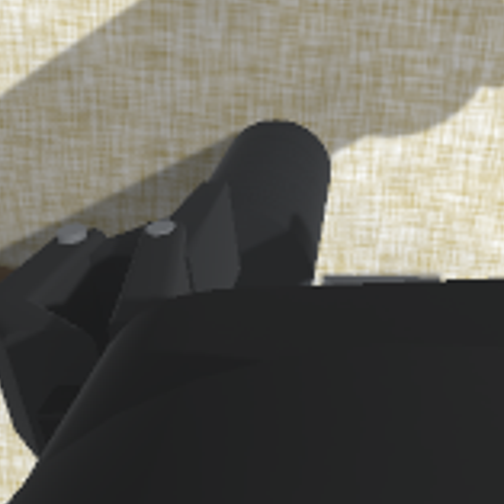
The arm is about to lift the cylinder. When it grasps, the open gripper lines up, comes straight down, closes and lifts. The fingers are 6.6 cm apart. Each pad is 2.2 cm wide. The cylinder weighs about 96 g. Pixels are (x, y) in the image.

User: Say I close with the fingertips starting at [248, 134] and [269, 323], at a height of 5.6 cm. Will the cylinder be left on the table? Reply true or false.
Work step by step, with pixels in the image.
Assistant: Way in: clear.
The fingers overlap it by 2.2 cm from their tips.
Width at the pads: 4.1 cm
Once gripped, the pads press on it head-on.
Weight: about 96 g
Center of mass: [261, 214], 0.2 cm horizontally from the middle of where it's gripped
The pads can hold that.
Answer: false
